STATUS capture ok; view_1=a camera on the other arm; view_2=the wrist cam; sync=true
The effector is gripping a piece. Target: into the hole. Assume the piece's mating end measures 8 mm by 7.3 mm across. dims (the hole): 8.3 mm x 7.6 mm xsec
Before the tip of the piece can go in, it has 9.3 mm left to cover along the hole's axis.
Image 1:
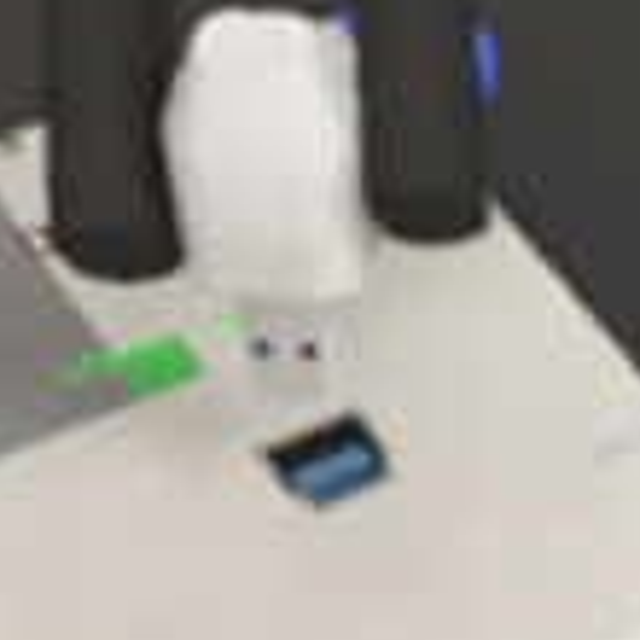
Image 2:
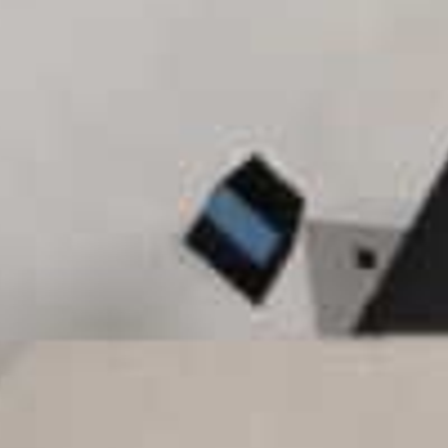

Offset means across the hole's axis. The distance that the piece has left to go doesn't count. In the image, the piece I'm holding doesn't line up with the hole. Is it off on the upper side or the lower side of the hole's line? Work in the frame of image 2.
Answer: lower
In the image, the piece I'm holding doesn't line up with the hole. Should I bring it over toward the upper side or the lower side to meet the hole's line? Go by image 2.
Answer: upper
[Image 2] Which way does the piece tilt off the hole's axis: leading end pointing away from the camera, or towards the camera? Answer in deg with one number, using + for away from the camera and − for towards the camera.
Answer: 1
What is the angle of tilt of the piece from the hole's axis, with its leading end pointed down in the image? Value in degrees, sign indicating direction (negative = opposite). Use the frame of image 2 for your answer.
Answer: -2
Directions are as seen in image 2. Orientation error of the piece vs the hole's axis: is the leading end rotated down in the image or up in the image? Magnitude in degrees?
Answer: up, 2°
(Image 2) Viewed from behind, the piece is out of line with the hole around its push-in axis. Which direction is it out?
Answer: Clockwise
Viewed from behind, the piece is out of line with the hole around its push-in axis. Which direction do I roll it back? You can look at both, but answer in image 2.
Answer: Counterclockwise
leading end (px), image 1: [302, 373]
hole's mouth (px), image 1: [330, 461]
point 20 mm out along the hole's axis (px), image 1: [308, 278]
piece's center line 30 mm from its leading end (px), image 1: [257, 61]
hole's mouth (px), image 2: [250, 225]
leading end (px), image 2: [350, 257]
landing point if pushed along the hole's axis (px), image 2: [248, 250]
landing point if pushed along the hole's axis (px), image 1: [313, 455]
